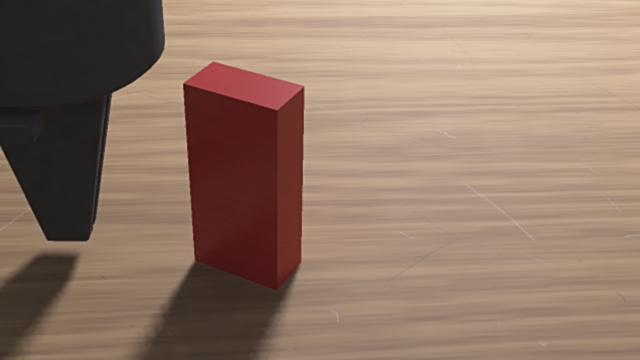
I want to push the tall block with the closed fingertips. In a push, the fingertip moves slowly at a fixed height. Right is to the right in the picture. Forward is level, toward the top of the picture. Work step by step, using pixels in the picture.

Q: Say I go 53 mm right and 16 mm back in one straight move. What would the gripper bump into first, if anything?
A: Path of the gripper's tip: (72, 229) to (213, 260)
Height above the table: 7 mm to 7 mm
After 28 mm, a finger hits the tall block at (189, 82).
Answer: The tall block
